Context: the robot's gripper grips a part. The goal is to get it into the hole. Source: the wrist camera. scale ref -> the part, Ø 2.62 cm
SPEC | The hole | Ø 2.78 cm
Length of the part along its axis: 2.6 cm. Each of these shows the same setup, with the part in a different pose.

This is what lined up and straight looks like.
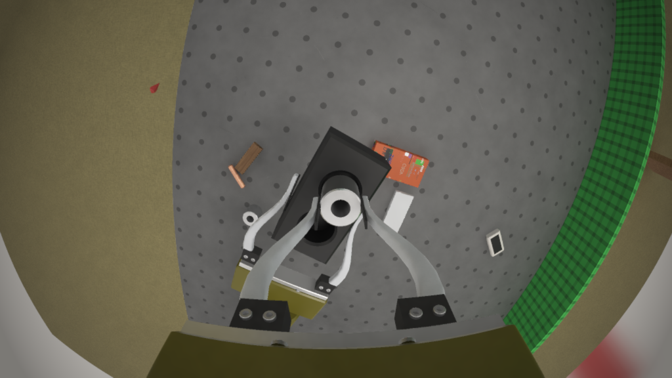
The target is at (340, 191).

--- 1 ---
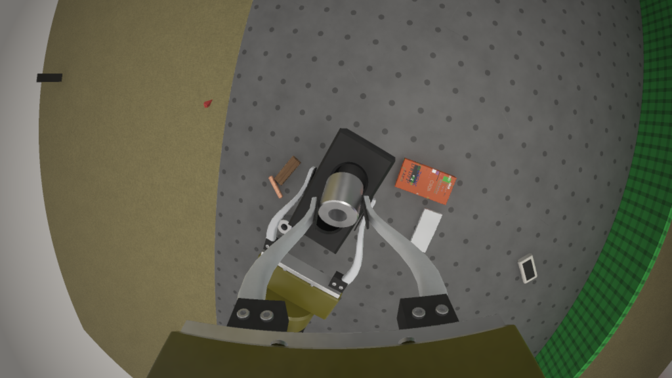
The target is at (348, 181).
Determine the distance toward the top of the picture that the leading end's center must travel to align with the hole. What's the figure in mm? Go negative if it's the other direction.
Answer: -2.0

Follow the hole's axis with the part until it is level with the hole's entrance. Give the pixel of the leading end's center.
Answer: (351, 179)

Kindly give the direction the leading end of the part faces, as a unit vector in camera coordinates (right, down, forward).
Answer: [0.19, -0.70, 0.69]

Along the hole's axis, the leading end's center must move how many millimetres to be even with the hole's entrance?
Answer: Unclear when looking along the axis: roughly 10 to 33 mm. A side view would settle it.

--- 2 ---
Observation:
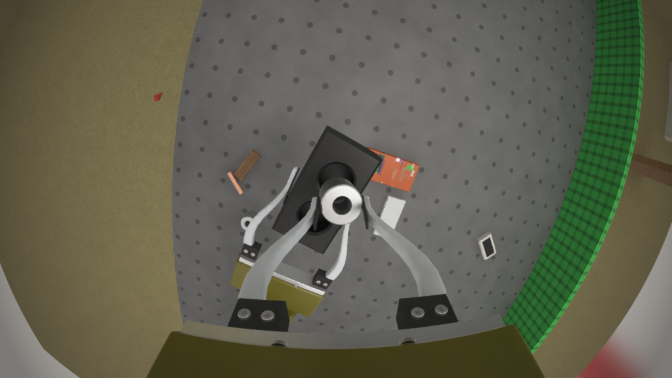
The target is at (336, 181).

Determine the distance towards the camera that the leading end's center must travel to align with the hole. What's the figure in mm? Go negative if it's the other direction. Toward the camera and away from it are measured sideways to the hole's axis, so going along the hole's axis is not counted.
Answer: 4.0

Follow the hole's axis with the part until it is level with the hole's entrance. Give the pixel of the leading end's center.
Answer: (336, 186)

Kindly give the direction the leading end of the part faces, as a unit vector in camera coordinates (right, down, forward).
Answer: [-0.11, -0.22, 0.97]

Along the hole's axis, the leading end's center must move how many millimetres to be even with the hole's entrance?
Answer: Unclear from this far: roughly 5 to 27 mm. A closer look would help.

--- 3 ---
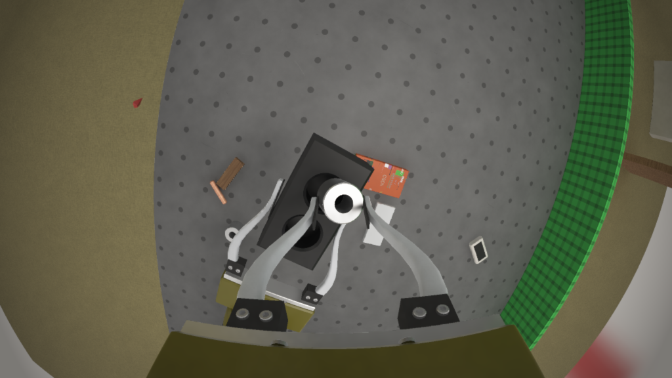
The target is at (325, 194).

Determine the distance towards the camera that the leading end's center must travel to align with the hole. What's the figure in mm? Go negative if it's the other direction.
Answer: 1.7

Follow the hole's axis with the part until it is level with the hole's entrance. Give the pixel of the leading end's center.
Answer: (334, 194)

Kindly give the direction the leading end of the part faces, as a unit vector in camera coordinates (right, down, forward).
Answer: [-0.21, -0.14, 0.97]

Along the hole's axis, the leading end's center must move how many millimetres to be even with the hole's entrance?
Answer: 4.7 mm

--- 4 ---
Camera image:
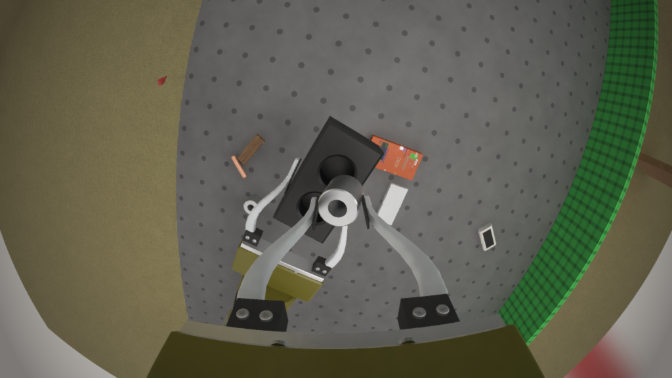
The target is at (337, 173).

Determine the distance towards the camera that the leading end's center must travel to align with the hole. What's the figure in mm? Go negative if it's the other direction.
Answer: 5.8

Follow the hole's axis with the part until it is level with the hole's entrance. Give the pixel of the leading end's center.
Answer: (344, 180)

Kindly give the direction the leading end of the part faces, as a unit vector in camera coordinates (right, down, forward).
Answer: [0.22, -0.37, 0.90]

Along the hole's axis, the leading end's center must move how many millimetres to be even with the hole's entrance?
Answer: Unclear from this far: roughly 8 to 30 mm. A closer look would help.

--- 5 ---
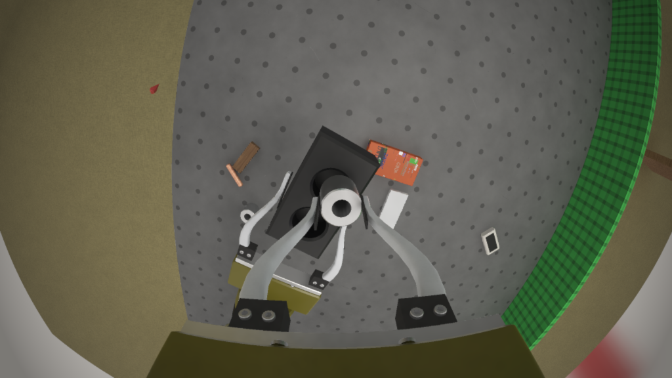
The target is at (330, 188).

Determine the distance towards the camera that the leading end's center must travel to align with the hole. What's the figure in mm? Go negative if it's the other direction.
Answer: -0.7

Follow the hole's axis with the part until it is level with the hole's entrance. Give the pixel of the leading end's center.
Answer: (338, 187)

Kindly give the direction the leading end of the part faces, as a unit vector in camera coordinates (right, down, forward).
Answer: [-0.06, -0.36, 0.93]

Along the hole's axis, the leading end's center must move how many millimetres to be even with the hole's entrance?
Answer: 10.0 mm

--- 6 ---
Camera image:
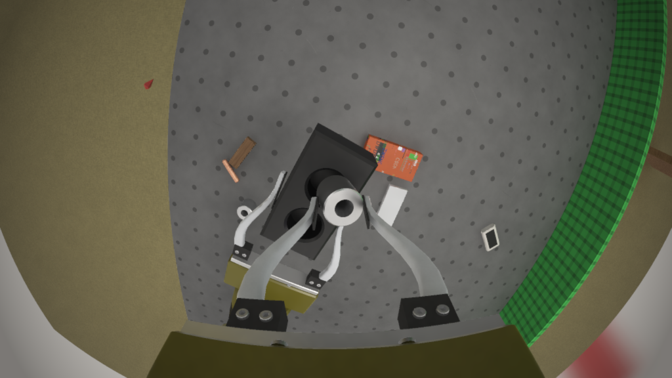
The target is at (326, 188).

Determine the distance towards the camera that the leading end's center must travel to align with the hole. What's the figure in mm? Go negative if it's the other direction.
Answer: 1.1

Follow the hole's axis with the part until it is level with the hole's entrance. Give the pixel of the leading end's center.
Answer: (334, 190)

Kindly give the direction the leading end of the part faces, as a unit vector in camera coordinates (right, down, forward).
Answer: [-0.23, -0.36, 0.91]

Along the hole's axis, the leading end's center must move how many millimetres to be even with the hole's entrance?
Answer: 3.2 mm

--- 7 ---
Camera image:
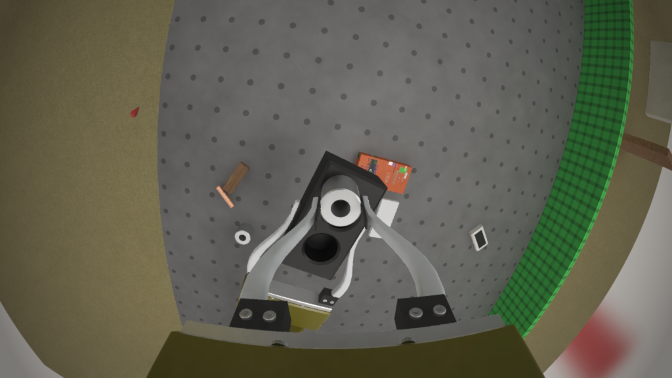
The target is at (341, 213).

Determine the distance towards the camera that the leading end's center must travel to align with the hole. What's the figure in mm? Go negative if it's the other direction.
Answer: -20.0

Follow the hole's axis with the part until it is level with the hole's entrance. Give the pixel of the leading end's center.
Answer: (339, 189)

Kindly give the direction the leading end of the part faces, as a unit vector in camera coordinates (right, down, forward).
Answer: [0.01, -0.36, 0.93]

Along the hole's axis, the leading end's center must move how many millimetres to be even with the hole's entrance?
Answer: 6.8 mm
